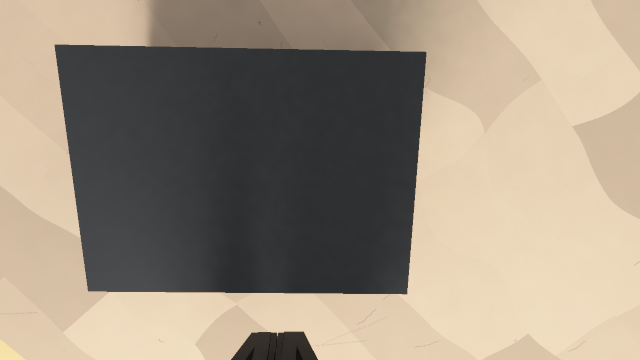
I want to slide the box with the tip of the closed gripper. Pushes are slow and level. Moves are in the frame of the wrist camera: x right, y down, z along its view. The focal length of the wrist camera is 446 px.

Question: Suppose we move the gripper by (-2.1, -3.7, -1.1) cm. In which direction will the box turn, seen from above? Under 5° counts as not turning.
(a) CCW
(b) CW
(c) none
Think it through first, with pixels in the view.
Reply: The push goes from (278, 352) to (181, 208).
In the view, it goes mostly up.
The center of mass is at (259, 154).
The push's line passes left of the center of mass.
Pushing up, left of the center of mass, turns it clockwise.
Answer: b

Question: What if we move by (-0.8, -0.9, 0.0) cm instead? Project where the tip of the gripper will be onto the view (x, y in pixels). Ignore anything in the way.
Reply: (248, 316)

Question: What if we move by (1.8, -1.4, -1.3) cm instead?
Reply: (352, 312)

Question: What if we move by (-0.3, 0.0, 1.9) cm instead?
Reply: (273, 327)

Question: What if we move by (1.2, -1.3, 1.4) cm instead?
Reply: (324, 289)
